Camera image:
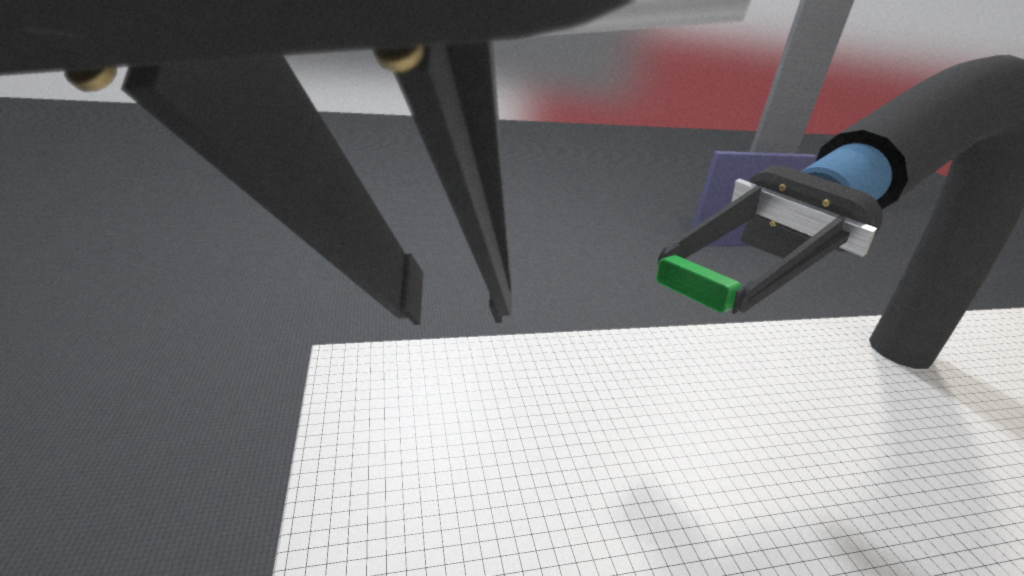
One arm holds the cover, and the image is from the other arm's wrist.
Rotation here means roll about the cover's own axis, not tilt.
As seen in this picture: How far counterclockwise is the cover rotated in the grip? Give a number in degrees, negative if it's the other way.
5
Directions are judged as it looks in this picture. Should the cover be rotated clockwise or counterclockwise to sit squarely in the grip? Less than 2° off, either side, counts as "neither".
Clockwise
